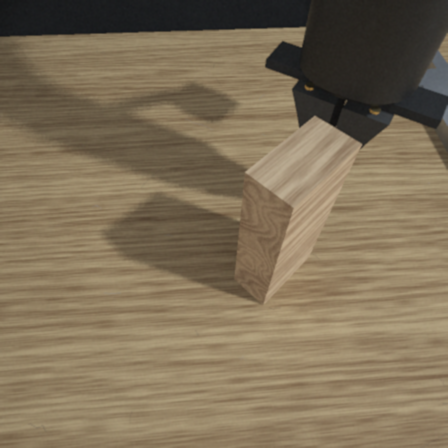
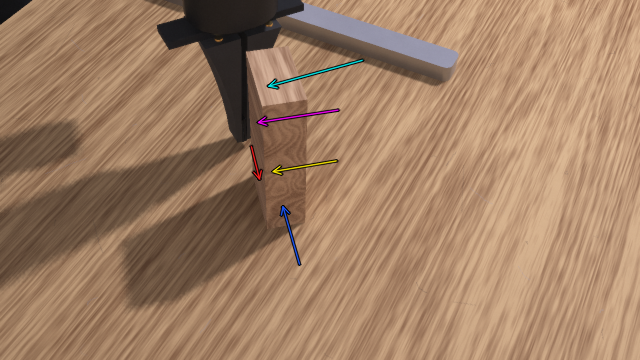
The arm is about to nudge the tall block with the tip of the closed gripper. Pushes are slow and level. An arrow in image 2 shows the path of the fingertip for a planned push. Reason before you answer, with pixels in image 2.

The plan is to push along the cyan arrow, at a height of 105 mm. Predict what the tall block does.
Center of mass: (277, 141)
Path: (362, 60) to (268, 86)
The push is 105 mm up, and the edge of the base is 13 mm past the center of mass.
Tipping takes table friction over about 0.1, and most tables have more.
Answer: It starts to tip over.
